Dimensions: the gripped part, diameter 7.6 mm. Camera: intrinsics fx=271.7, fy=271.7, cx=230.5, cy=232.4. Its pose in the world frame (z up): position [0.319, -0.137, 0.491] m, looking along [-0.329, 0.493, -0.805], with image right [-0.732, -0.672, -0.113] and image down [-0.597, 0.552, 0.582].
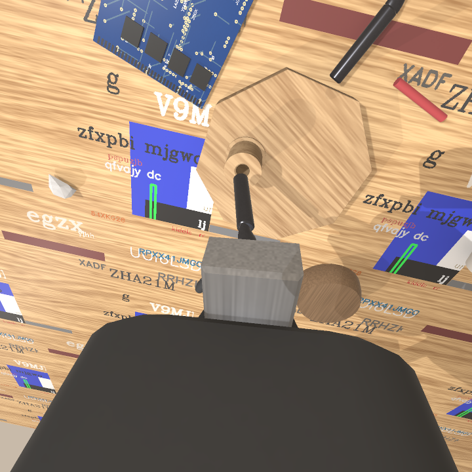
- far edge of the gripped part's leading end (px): [239, 183]
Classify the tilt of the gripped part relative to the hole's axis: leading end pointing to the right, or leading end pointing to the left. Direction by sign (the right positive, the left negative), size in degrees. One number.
-10
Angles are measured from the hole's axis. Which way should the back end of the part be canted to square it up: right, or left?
It should be canted left.
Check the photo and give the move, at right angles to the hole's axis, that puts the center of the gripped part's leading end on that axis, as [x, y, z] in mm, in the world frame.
[-0.9, 0.8, 0.0]
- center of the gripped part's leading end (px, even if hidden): [240, 178]
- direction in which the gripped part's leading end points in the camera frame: [-0.04, -0.72, 0.69]
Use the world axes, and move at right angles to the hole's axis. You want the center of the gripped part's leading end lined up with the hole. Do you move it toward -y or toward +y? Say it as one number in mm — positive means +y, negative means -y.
1
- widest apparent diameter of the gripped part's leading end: 12 px
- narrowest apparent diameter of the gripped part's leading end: 10 px
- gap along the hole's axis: 12 mm
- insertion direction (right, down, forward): [0.11, -0.58, 0.81]
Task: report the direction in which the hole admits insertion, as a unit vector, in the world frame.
[0.00, 0.00, -1.00]
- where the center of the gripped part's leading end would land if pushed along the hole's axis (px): [242, 169]
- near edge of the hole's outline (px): [244, 164]
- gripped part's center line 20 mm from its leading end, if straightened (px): [236, 197]
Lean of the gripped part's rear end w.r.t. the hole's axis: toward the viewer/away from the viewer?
away
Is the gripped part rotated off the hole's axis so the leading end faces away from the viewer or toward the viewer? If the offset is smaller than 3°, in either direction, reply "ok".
toward
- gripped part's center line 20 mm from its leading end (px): [243, 203]
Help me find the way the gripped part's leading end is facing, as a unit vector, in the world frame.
[0.23, -0.03, -0.97]
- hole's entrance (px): [242, 171]
